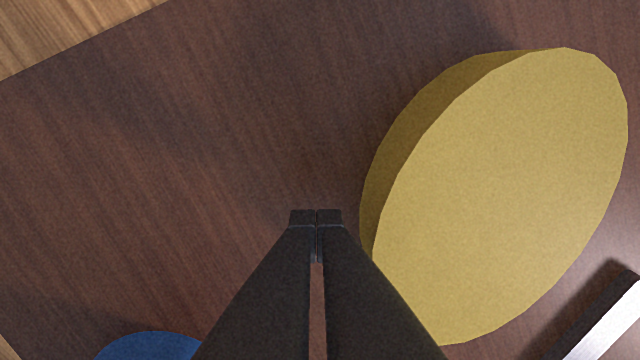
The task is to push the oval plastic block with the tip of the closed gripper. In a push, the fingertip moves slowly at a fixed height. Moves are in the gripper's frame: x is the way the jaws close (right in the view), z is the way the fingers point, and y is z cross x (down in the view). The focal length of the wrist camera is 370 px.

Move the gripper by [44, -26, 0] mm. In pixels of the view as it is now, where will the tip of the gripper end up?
[430, 162]

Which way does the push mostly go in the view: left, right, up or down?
right

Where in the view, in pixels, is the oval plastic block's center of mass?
[469, 195]

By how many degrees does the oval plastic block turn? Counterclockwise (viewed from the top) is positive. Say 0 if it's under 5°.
-18
